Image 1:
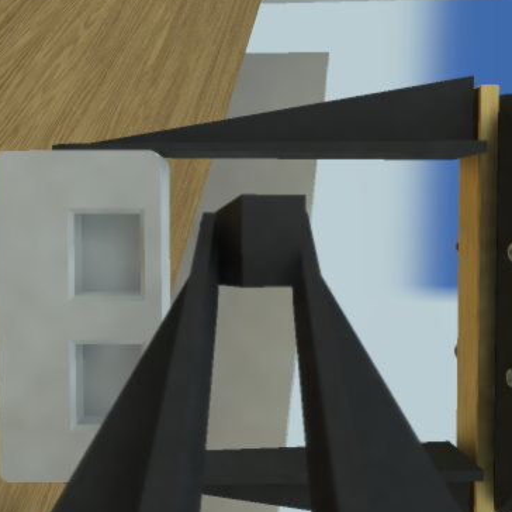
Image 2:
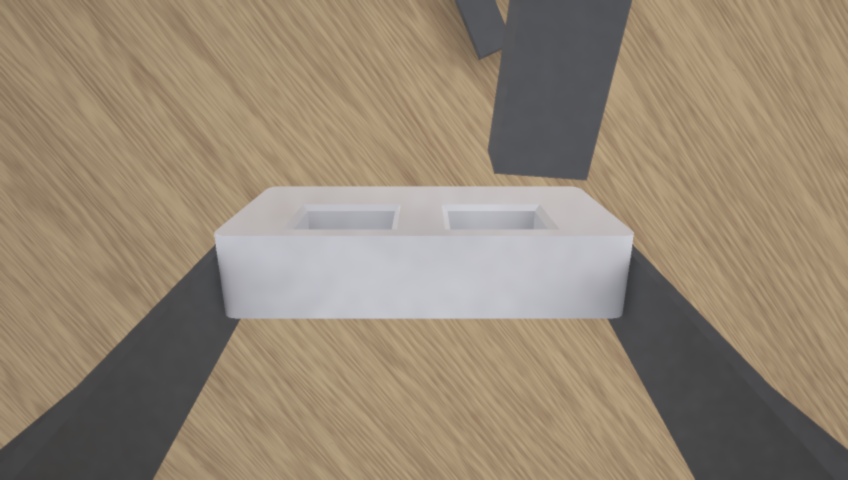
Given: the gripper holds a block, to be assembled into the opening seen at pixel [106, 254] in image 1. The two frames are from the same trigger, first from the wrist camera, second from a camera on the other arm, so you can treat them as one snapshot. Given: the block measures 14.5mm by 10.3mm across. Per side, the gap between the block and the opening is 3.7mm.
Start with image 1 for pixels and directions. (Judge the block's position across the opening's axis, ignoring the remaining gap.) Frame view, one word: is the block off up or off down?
up
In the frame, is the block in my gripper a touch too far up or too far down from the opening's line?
up
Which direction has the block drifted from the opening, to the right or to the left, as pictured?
It has drifted to the right.
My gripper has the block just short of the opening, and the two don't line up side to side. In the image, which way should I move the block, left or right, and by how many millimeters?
Left, 31.4 mm
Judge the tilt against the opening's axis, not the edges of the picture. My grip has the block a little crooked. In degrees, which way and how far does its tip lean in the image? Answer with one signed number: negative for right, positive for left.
10.6°
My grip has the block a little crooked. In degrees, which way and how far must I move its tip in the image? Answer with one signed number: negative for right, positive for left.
-10.6°
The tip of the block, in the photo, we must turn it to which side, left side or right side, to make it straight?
right
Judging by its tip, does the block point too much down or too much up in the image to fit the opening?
down
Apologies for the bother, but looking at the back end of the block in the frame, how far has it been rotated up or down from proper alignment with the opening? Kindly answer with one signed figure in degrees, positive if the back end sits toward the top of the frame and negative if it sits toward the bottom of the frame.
+4.4°
